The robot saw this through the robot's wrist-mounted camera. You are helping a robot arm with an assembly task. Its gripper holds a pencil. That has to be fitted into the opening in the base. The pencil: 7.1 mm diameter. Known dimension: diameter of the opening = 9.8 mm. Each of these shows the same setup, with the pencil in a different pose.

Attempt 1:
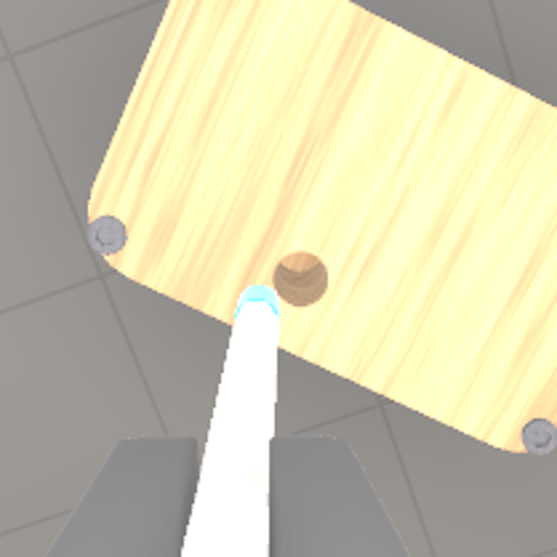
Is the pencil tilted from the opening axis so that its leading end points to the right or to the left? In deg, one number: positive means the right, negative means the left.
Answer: 0.0
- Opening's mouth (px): (300, 280)
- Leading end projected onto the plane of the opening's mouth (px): (260, 294)

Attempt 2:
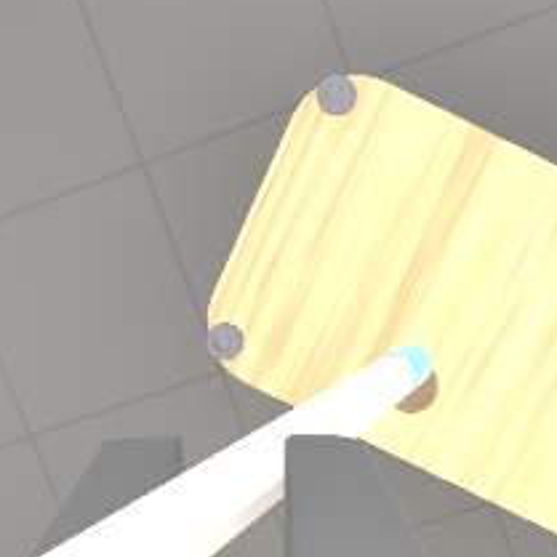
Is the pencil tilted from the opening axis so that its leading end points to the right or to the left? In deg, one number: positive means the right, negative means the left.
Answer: +9.7
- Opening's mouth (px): (411, 387)
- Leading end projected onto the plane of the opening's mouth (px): (412, 352)

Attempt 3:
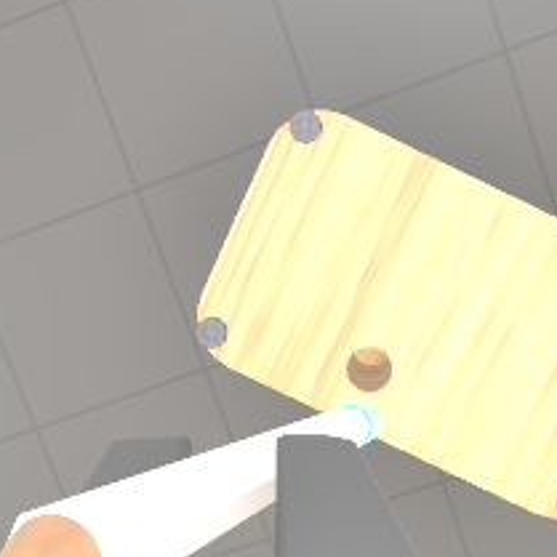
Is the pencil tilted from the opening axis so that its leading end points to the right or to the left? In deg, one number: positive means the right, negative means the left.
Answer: +6.5
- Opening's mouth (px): (369, 370)
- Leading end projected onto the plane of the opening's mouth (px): (366, 377)
